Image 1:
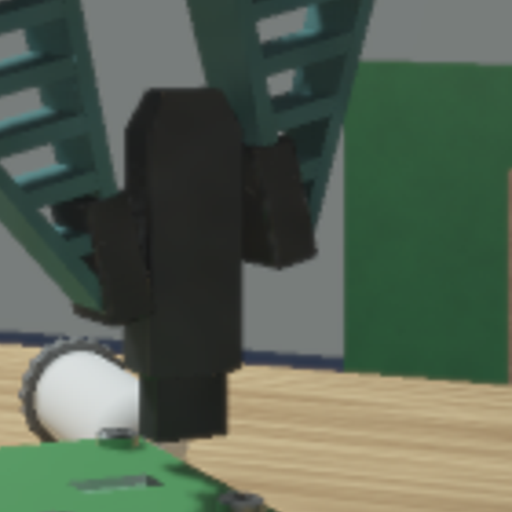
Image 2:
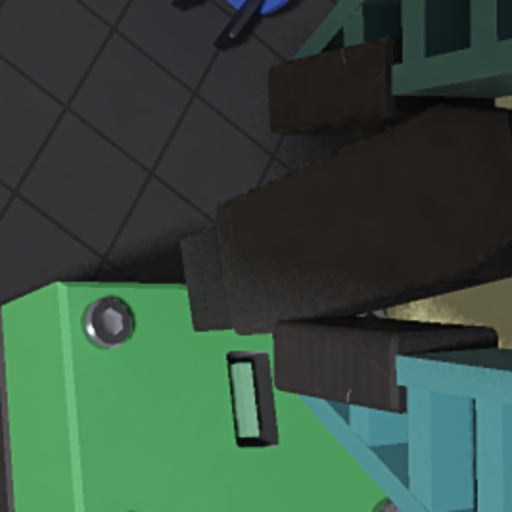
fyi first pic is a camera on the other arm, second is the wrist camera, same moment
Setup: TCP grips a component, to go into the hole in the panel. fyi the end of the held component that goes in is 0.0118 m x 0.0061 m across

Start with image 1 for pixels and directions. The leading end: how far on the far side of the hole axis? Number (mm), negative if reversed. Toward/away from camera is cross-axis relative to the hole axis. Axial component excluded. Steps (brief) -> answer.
Image 1: leading end at (183, 435), hole at (116, 483)
Image 2: leading end at (205, 284), hole at (252, 398)
Let g be the gap along the axis, d the offset away from image 1's camera, and s the offset to the right in image 1
s ≈ 9.4 mm
In image 1 it looks 6.8 mm out along the axis: 0.97 g + 0.25 d = 6.8
In image 2 it looks -2.7 mm out along the axis: 0.6 g - 0.68 d + 0.42 s = -2.7
Solving: g = 3.7 mm, d = 13.0 mm
Answer: 13.0
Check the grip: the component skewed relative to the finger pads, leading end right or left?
left
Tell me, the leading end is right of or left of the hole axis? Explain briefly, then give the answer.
Leading end at (183, 435), hole at (116, 483)
Gap along the axis ≈ 3.7 mm
Pushed straight in, it lands at (183, 461)
Its miss has a component of 66.7 px right
Scale that way ≈ 7.07 px/mm
Offset = 66.7 / 7.07 = 9.4 mm
Answer: right
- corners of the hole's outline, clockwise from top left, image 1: (65, 481), (146, 473), (167, 485), (84, 493)
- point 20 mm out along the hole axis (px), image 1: (116, 339)
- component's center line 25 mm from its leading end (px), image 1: (183, 263)
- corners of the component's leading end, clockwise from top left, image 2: (178, 239), (218, 238), (233, 330), (192, 332)
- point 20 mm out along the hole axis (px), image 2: (361, 379)
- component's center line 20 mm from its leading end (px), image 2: (310, 248)
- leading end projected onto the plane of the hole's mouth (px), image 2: (189, 290)
